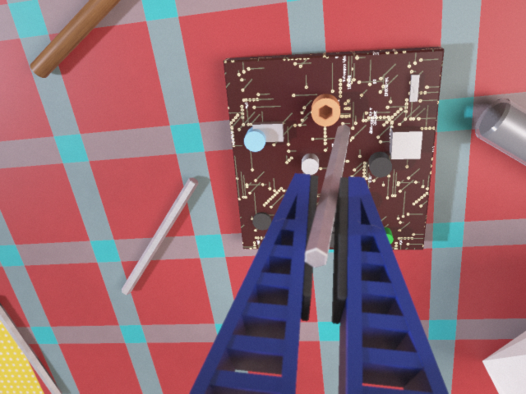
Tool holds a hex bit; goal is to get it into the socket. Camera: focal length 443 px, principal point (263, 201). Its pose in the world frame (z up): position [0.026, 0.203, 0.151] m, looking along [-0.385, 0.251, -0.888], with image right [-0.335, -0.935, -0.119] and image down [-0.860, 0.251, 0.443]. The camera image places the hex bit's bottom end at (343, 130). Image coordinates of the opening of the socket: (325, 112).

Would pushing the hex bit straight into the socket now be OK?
No. Swing the hex bit's tail end 6° right, pivoting on its tip. Twist it 5° counterclockwise, as seen from its tail end. Move the hex bit 5 mm left and 3 mm towards the camera. Then slide it straight in.

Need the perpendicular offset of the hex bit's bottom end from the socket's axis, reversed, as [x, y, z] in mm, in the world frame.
[4.2, 4.2, 0.0]

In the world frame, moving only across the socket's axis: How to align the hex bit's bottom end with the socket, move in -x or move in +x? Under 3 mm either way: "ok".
+x

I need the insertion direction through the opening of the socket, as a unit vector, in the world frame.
[0.00, 0.00, -1.00]
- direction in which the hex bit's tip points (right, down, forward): [0.23, -0.46, 0.86]
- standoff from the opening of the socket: 10 mm
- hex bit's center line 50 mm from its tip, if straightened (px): (354, 207)
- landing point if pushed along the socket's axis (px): (342, 120)
